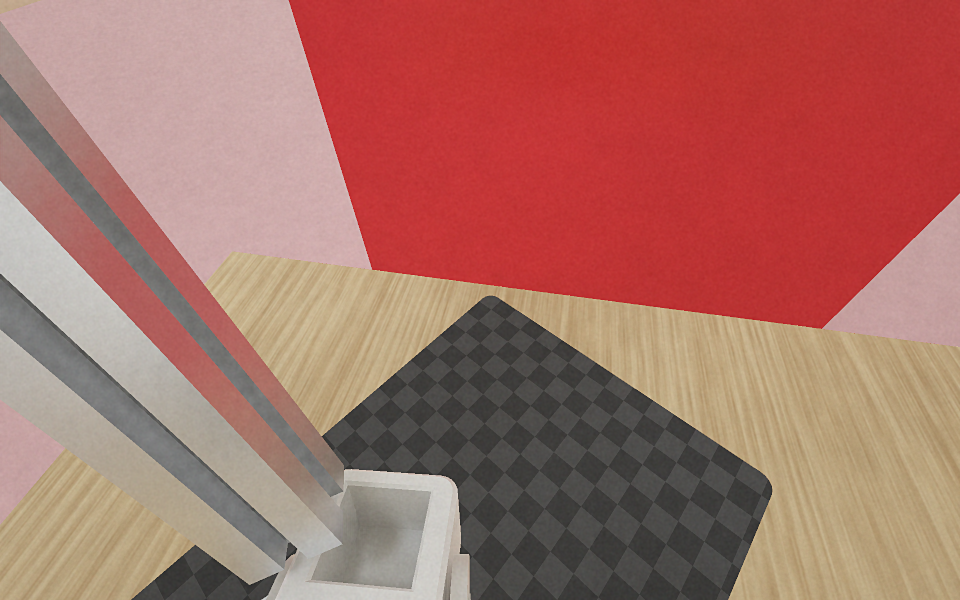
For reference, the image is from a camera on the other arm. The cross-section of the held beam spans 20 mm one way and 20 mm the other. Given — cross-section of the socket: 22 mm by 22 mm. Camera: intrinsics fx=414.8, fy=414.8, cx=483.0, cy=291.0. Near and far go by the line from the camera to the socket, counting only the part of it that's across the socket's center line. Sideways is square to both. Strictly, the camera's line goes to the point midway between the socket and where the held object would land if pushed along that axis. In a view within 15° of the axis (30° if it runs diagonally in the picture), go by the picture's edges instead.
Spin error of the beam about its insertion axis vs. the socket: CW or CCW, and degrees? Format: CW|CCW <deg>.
CCW 21
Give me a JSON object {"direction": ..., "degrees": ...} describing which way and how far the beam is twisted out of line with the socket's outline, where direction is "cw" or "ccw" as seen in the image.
{"direction": "ccw", "degrees": 21}
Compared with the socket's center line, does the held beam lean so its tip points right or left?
right
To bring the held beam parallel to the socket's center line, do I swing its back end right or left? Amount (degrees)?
right, 13°
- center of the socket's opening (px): (375, 529)
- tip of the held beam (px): (301, 519)
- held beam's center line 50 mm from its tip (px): (148, 364)
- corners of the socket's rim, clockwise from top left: (347, 483), (431, 489), (410, 587), (309, 577)
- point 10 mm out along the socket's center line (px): (368, 505)
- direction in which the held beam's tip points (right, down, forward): [0.27, 0.80, 0.54]
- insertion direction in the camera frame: [0.01, 0.85, 0.53]
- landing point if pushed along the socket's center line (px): (306, 530)
